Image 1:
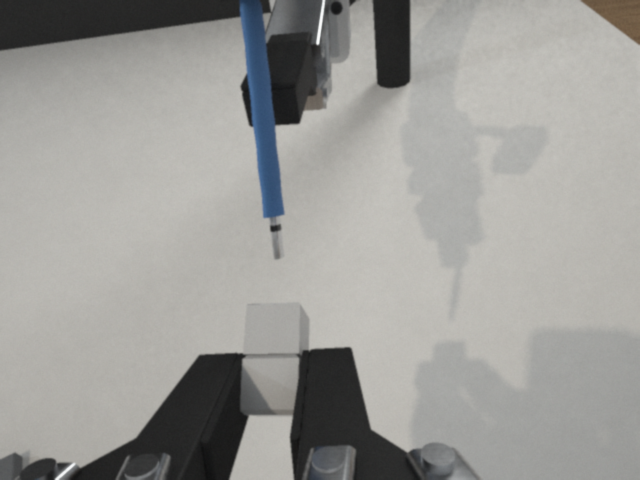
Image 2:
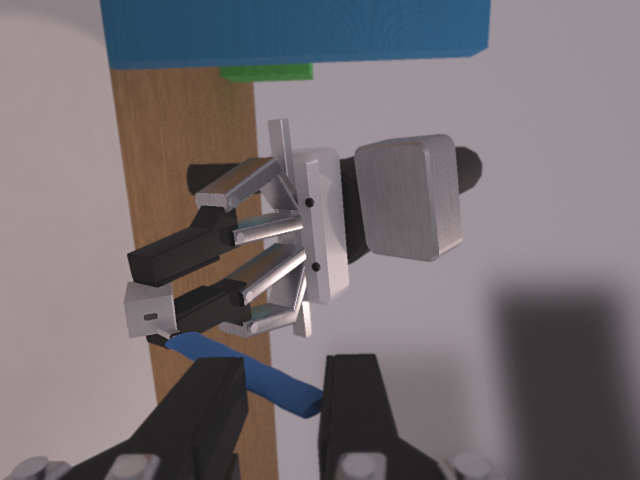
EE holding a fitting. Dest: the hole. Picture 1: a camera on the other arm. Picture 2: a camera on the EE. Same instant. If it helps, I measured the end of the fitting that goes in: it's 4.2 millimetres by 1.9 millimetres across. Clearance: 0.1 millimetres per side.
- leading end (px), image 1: (279, 258)
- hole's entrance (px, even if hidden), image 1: (279, 310)
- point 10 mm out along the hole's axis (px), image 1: (281, 272)
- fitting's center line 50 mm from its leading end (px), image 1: (256, 50)
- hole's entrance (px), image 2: (150, 317)
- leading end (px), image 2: (162, 329)
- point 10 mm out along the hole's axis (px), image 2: (150, 328)
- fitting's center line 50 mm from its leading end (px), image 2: (281, 388)
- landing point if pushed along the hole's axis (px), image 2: (162, 314)
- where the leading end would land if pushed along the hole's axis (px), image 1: (276, 306)
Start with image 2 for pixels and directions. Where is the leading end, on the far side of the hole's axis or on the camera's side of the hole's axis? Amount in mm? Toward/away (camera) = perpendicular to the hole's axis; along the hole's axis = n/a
camera's side, 0.5 mm
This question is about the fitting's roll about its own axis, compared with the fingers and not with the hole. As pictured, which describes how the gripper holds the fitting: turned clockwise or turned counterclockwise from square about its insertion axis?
It's held turned clockwise from square.
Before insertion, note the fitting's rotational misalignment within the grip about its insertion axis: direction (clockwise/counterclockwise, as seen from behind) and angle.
Clockwise, 12°
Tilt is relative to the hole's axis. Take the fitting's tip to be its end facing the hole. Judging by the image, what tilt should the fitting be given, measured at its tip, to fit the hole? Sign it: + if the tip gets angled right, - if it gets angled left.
31°
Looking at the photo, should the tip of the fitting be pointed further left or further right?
It should be pointed further right.
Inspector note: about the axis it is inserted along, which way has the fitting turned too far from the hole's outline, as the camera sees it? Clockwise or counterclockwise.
clockwise
